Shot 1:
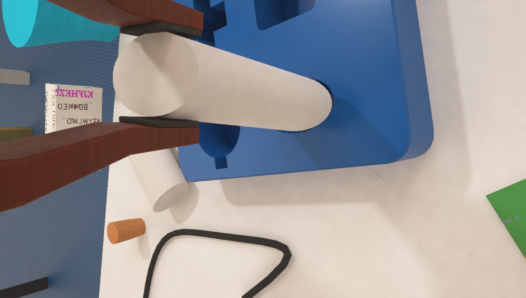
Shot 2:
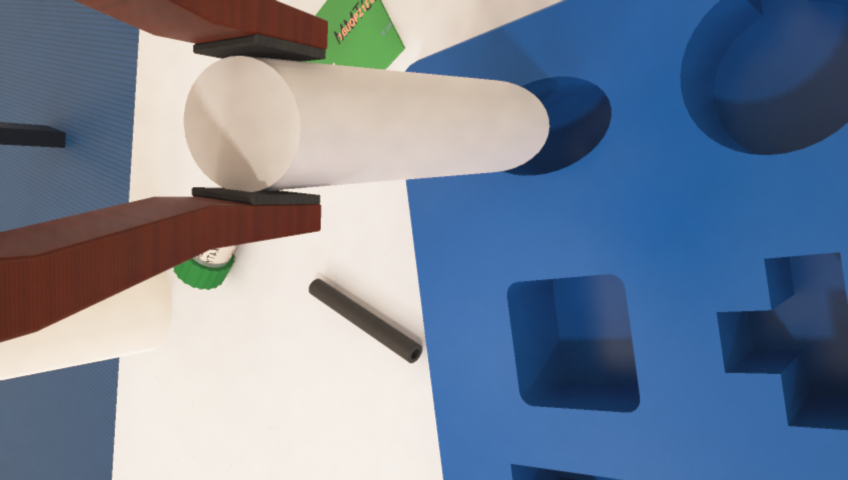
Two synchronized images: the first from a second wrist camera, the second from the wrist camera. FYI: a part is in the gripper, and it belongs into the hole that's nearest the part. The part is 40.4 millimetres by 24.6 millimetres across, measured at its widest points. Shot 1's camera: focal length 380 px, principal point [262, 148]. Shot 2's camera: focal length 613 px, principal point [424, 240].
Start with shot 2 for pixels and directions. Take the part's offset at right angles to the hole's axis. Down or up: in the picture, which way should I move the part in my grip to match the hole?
up
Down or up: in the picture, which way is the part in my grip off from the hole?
down
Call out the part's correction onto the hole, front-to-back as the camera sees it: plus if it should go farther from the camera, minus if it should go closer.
-8 mm
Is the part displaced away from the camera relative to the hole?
Yes
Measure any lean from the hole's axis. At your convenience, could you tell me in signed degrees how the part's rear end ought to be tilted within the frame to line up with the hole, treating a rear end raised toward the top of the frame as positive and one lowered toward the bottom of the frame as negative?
+5°
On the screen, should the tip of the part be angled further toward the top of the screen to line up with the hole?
No
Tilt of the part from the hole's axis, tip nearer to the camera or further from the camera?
Nearer
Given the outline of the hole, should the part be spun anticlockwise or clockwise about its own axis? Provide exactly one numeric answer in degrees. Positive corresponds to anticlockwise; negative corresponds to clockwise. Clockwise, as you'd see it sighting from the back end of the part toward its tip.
+14
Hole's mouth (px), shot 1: [296, 106]
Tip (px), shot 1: [291, 103]
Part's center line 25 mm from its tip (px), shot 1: [257, 96]
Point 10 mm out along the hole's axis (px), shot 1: [283, 105]
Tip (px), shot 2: [484, 126]
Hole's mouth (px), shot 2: [540, 127]
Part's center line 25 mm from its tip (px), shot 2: [421, 126]
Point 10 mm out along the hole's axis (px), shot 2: [521, 124]
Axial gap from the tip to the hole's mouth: 15 mm
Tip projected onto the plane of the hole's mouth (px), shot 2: [514, 131]
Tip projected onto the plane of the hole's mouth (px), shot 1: [310, 104]
